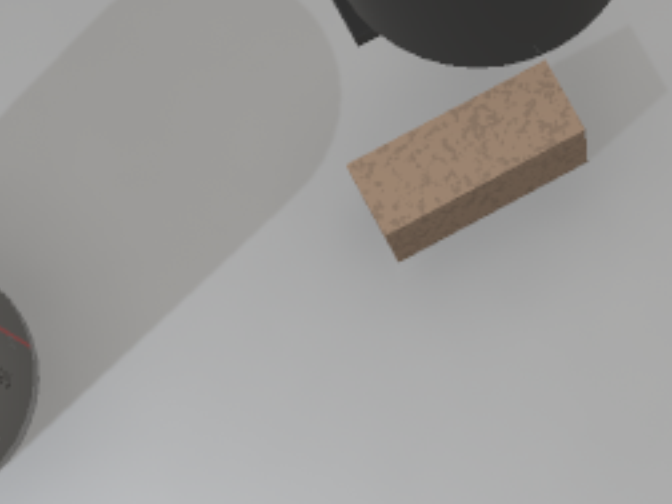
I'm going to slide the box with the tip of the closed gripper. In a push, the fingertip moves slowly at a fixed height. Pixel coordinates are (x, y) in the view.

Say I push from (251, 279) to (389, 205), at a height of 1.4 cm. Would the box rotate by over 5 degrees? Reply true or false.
false
